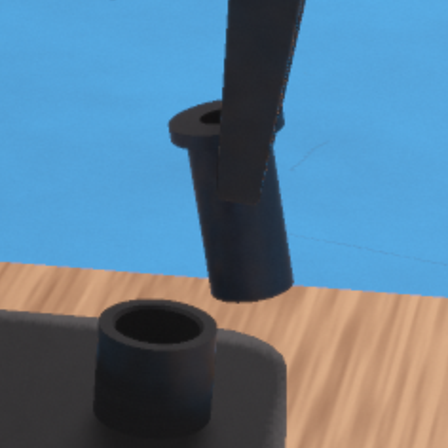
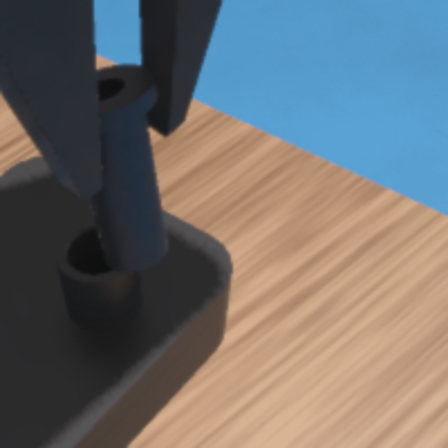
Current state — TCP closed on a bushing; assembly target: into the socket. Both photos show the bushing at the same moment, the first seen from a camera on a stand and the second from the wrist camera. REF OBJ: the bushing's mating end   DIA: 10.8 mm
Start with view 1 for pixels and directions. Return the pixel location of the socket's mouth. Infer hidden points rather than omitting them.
(157,323)

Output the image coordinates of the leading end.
(252,286)

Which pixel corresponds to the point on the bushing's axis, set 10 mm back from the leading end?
(240,215)

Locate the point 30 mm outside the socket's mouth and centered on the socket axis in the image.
(173,112)

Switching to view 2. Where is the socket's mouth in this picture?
(96,250)

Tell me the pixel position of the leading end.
(136,251)

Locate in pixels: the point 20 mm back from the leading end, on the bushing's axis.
(108,119)

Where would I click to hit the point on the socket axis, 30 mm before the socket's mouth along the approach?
(70,72)

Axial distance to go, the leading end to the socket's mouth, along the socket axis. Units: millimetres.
7.4 mm

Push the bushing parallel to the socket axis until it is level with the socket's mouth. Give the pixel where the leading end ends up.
(139,285)

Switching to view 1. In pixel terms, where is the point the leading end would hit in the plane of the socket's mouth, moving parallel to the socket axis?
(247,337)

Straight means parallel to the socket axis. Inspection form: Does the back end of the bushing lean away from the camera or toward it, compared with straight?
The back end leans 3° away from the camera.

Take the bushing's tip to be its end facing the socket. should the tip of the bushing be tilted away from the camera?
yes

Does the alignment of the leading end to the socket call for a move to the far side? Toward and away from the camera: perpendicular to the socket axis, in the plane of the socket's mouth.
yes

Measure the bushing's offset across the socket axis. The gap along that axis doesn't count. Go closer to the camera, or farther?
Farther.

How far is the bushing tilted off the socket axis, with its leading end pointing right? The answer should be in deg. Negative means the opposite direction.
13
